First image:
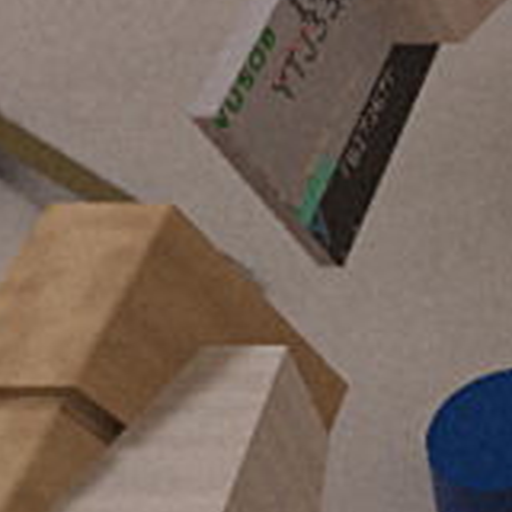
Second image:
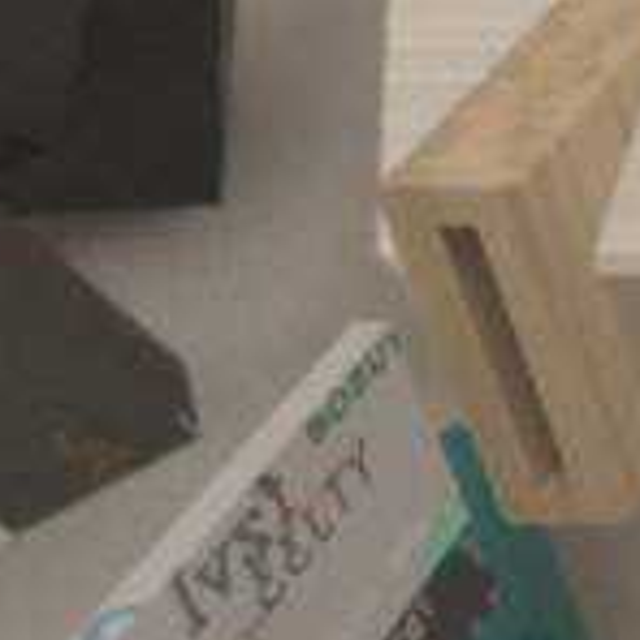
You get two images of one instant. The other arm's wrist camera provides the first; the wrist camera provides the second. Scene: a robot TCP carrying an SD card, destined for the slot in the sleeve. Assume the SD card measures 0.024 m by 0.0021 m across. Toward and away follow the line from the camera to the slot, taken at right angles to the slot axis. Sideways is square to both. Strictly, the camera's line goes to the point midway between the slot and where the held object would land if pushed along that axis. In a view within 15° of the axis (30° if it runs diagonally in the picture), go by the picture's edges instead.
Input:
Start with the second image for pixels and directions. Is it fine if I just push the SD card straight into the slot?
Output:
Yes. It's lined up and straight, so slide it straight in.
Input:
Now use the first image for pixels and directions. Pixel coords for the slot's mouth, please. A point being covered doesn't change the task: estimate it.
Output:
[214, 305]
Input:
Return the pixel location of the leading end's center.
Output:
[270, 198]
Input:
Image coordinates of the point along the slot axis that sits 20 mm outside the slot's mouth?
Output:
[315, 102]
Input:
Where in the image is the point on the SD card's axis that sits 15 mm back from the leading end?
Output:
[339, 58]
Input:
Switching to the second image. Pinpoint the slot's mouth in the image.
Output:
[509, 365]
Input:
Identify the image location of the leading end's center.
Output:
[433, 464]
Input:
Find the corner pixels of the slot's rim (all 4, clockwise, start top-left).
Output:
[436, 224], [475, 225], [575, 492], [539, 493]
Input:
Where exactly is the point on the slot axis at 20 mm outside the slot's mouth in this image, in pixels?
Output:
[351, 574]
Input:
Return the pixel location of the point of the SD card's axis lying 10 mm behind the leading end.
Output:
[349, 575]
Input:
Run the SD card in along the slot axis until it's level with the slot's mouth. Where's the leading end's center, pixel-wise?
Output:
[507, 366]
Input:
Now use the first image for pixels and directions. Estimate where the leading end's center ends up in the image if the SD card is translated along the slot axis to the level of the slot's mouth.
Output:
[216, 306]
